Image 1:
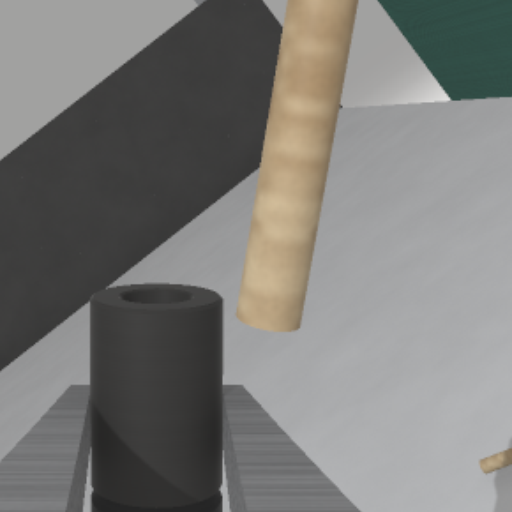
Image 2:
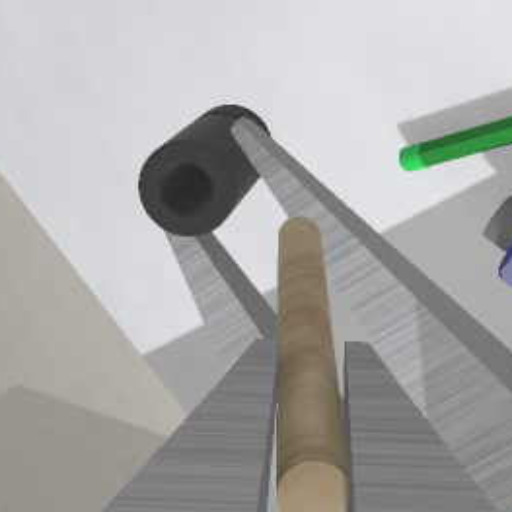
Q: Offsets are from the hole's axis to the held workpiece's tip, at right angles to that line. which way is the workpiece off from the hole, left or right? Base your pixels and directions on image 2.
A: right
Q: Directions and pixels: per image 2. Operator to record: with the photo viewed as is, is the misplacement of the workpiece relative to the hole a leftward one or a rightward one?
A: Rightward
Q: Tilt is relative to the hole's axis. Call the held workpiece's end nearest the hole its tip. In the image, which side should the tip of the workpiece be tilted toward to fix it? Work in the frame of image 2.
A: Right
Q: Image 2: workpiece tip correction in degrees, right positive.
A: 10
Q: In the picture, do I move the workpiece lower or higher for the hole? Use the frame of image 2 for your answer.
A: Move it higher in the picture.
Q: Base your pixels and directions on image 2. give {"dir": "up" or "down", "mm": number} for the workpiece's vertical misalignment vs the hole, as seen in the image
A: {"dir": "down", "mm": 6.3}
